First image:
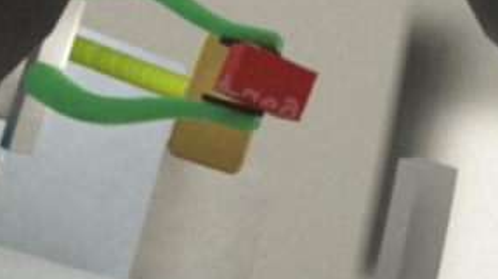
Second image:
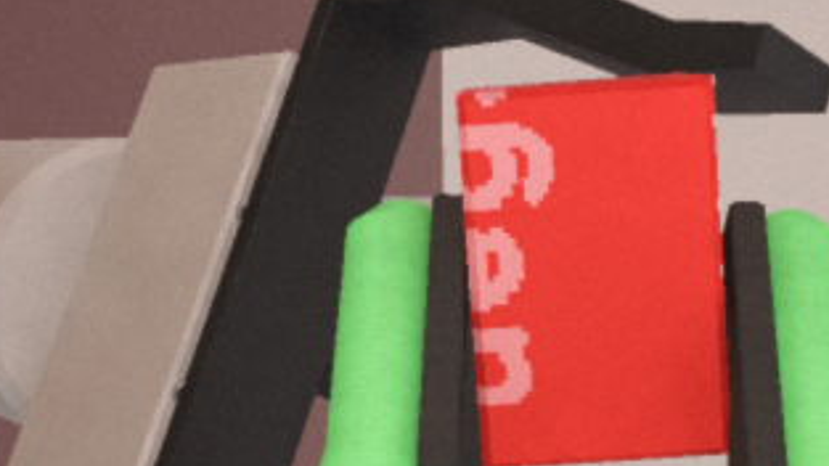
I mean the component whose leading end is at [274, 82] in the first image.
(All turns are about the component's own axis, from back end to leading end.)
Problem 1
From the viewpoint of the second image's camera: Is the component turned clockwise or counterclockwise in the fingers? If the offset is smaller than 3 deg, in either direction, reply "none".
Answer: Counterclockwise
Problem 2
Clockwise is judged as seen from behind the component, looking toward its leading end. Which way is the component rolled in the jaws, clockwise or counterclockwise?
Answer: Counterclockwise
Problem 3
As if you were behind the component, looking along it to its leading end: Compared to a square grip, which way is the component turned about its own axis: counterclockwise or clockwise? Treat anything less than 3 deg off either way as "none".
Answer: Counterclockwise
